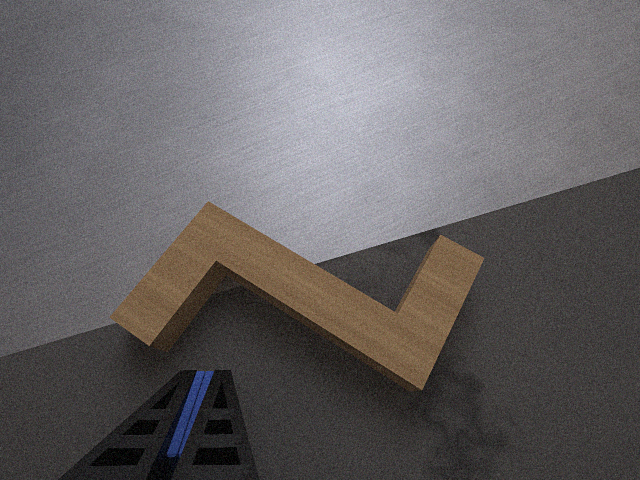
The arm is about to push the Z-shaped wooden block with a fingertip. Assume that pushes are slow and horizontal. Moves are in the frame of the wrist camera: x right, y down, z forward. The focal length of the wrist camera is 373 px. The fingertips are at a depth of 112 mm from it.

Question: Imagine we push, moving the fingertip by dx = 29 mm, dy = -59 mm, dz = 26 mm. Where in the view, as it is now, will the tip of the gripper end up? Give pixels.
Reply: [307, 196]

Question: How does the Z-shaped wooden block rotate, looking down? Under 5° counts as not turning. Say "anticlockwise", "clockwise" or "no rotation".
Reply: clockwise
